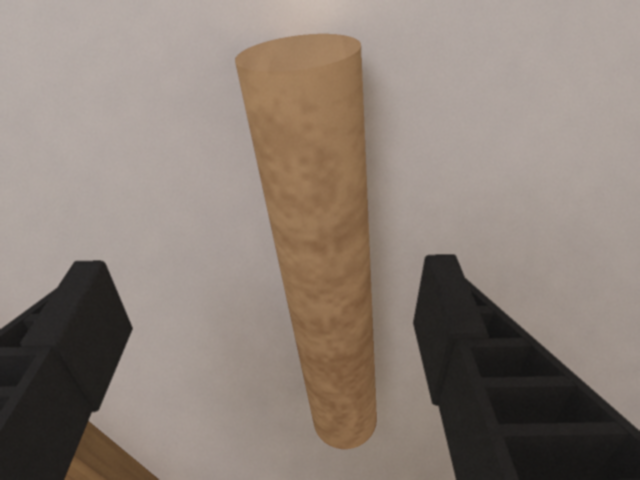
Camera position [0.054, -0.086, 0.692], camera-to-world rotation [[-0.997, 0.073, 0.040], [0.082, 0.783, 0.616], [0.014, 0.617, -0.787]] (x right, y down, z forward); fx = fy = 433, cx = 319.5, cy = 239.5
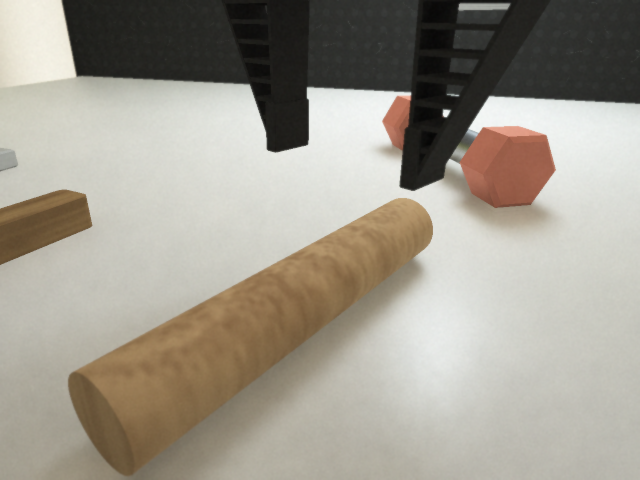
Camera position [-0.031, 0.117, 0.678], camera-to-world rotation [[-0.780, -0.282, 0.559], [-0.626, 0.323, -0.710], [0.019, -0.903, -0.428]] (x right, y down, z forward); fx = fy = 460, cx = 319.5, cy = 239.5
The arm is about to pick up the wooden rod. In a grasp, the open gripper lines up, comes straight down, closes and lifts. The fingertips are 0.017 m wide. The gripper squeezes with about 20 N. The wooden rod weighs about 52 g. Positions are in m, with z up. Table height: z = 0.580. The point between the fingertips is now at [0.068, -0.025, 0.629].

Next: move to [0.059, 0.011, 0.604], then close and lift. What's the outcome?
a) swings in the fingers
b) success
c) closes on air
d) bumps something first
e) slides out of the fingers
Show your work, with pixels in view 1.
Open fingertips: [223, 316] and [423, 312]
Their height above the table: 0.024 m
Way in: clear.
The fingers overlap it by 0.004 m from their tips.
They meet a corner or a slope.
That's too steep for friction to hold.
Answer: e
